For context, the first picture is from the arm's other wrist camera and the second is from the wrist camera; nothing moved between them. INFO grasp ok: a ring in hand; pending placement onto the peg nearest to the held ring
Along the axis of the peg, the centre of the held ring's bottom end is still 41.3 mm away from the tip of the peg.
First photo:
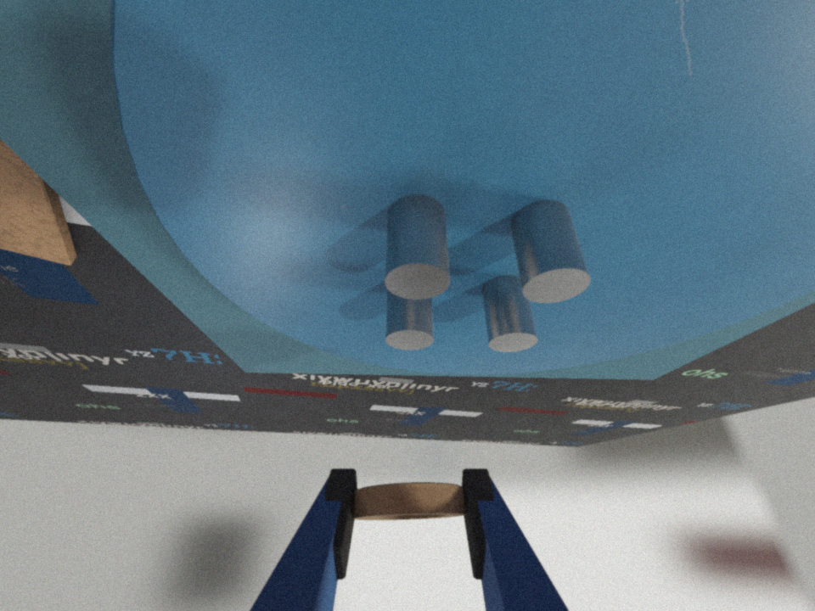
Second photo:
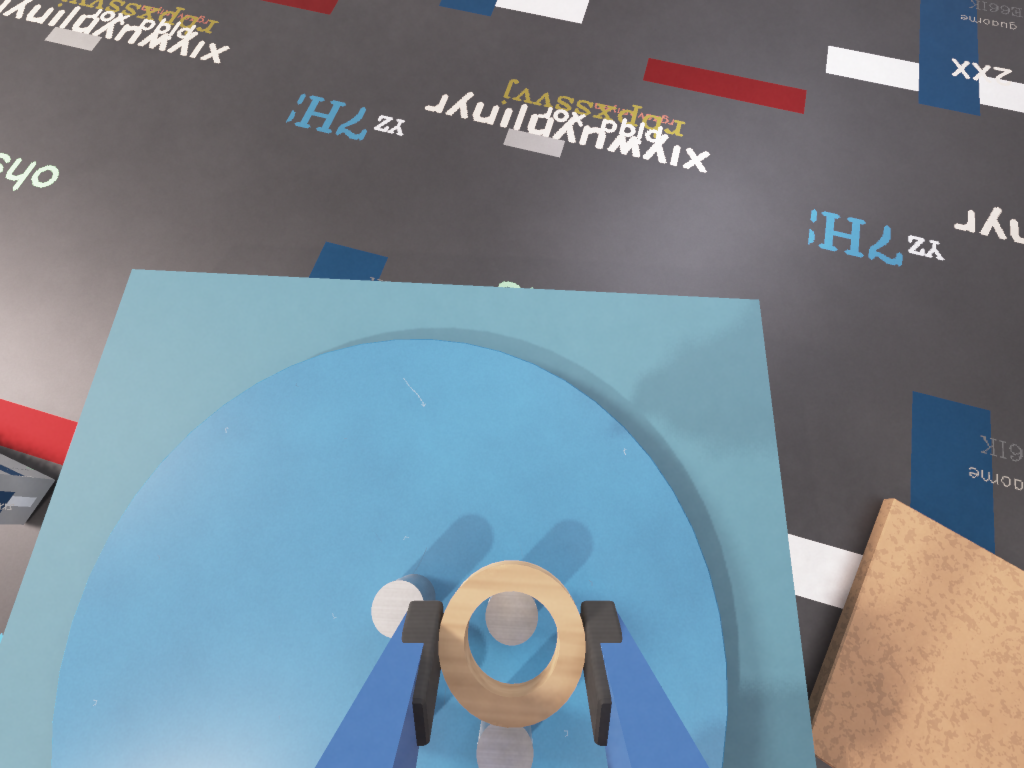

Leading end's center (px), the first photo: (409, 489)
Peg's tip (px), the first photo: (409, 340)
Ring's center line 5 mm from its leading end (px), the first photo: (409, 511)
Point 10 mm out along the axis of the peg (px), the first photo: (409, 371)
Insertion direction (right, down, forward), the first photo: [0.00, -0.86, 0.51]
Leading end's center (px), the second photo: (512, 633)
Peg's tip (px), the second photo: (511, 615)
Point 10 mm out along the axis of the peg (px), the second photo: (511, 622)
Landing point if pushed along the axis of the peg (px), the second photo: (512, 602)
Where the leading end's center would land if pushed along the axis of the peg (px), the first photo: (409, 345)
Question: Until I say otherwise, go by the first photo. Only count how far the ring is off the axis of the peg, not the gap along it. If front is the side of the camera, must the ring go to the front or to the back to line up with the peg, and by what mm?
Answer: To the front, 3.5 mm.
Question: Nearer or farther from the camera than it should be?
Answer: farther
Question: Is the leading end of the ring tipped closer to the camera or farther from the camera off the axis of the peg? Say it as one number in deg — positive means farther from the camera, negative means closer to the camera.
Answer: 4
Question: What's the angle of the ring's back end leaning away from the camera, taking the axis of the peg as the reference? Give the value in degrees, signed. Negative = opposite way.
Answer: -4
